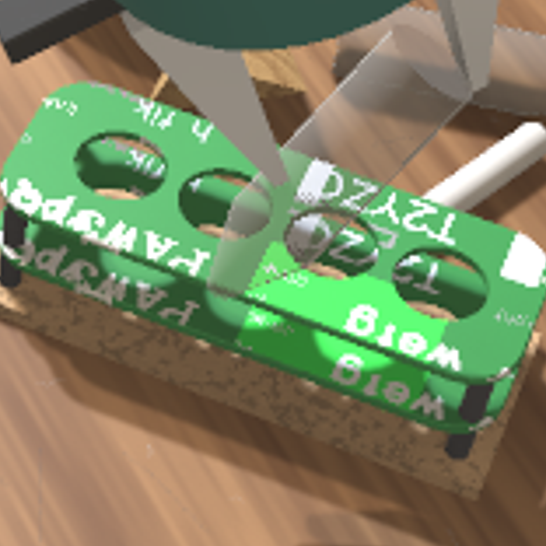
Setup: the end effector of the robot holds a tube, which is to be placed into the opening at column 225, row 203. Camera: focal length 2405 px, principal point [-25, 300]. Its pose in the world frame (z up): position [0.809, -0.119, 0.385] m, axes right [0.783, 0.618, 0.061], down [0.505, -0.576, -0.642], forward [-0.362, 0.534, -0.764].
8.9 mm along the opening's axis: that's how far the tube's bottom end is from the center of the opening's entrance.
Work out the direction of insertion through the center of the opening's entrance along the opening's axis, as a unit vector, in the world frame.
[0.00, 0.00, -1.00]
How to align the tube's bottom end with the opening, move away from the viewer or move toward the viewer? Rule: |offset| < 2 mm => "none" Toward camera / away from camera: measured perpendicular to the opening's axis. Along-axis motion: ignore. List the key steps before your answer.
Lower end at [216, 290], opening at [225, 203]
Gap along the axis ≈ 8.9 mm
Pushed straight in, it lands at [210, 320]
Its miss has a component of 117.2 px toward the viewer
Scale that way ≈ 3.78 px/mm
Offset = 117.2 / 3.78 = 31.0 mm
Final answer: away
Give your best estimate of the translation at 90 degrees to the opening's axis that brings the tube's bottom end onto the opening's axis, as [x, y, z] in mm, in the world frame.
[-15.1, 27.1, 0.0]
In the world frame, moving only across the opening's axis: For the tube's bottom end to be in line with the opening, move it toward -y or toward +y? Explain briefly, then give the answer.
Move to the right ≈ -1.8 mm, along [0.90, 0.43, 0.00]
Move away from the viewer ≈ 31.0 mm, along [-0.43, 0.90, 0.00]
y: -1.8 × 0.43 + 31.0 × 0.9 = 27.1 mm
Final answer: +y
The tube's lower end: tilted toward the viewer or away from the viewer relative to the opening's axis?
toward
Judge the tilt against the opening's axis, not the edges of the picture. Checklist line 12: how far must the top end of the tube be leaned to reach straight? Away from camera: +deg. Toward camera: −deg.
-17°
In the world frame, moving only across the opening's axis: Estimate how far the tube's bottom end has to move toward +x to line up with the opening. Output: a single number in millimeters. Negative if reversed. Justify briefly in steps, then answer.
Move to the right ≈ -1.8 mm, along [0.90, 0.43, 0.00]
Move away from the viewer ≈ 31.0 mm, along [-0.43, 0.90, 0.00]
x: -1.8 × 0.9 + 31.0 × -0.43 = -15.0 mm
Final answer: -15.0
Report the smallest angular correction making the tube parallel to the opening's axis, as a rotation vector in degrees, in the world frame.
[26, -18, 0]
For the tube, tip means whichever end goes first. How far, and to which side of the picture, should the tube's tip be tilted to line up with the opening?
28° to the right
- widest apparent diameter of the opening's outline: 96 px
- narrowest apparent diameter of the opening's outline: 69 px
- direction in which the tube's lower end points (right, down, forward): [-0.56, 0.64, 0.52]
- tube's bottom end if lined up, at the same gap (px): [231, 173]
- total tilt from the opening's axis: 32 degrees
